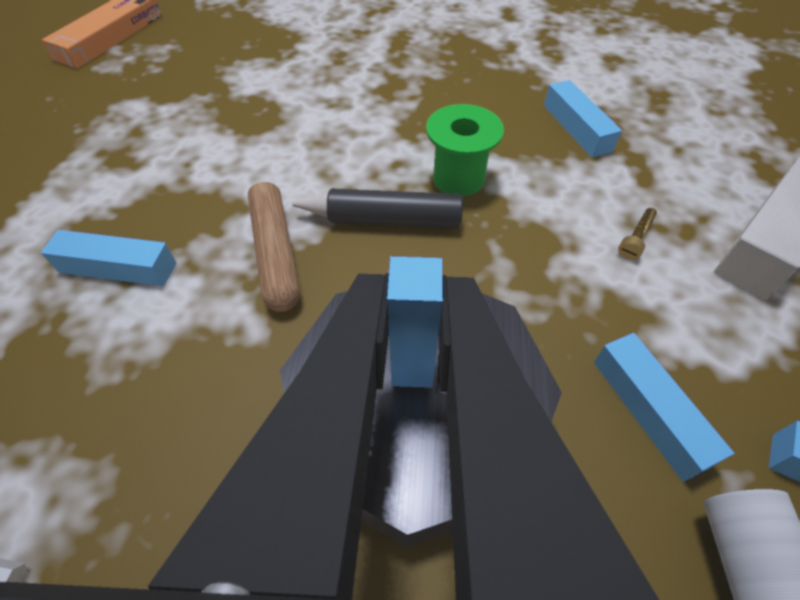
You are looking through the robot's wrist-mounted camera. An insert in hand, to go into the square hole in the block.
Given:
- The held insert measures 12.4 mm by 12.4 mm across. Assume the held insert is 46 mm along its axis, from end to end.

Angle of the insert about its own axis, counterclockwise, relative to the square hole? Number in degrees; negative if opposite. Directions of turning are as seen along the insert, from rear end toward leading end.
2.4

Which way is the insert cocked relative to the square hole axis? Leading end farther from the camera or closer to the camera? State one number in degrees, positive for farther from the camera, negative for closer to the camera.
0.6

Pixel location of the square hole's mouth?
(458, 375)

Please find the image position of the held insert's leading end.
(412, 368)

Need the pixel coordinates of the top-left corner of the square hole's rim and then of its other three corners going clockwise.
(438, 355), (479, 358), (479, 395), (436, 392)

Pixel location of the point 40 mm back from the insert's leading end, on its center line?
(415, 293)

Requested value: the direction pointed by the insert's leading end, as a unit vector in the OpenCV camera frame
[0.00, 0.57, 0.82]

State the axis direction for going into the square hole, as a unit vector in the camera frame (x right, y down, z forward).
[0.00, 0.58, 0.82]

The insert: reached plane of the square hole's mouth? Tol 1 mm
no

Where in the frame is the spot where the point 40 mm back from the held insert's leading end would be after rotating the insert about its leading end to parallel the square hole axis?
(415, 292)

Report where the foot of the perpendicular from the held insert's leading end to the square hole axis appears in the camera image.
(459, 370)

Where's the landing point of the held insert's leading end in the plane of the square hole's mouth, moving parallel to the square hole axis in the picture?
(412, 373)
